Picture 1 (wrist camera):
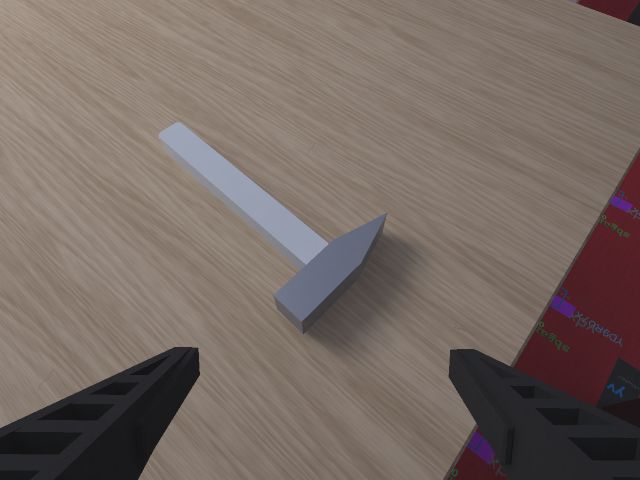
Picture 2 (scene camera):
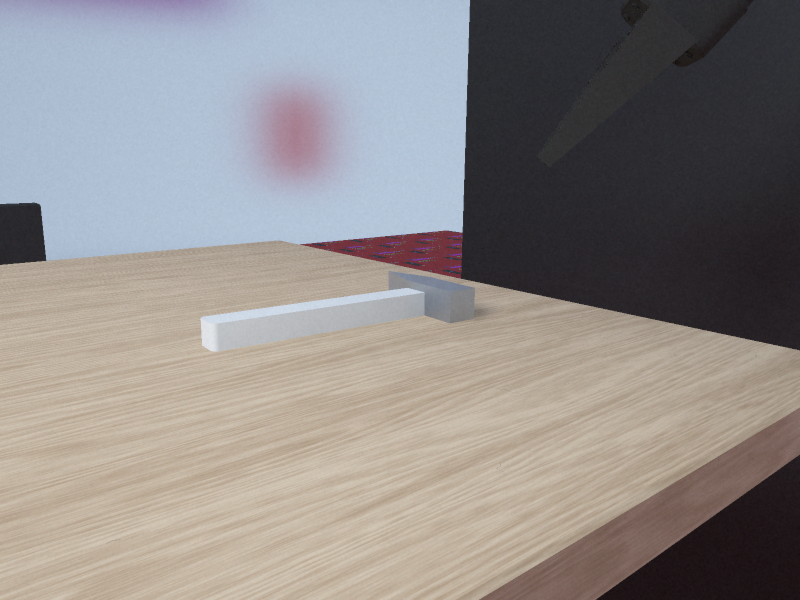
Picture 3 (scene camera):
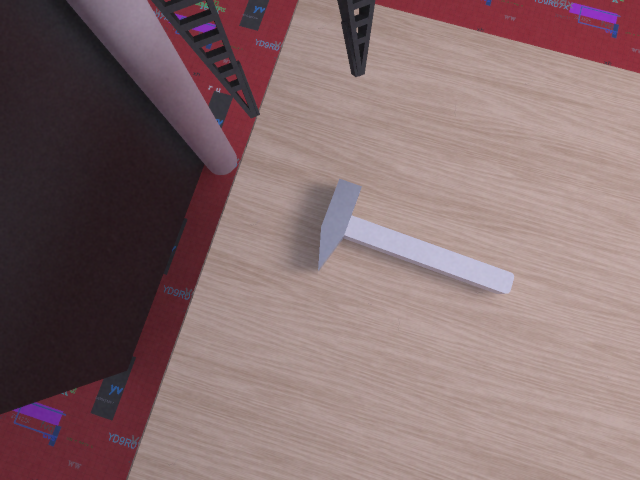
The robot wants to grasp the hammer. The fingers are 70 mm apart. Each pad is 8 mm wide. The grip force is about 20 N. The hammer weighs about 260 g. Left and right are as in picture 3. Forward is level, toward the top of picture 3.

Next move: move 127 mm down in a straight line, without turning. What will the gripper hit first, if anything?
The table
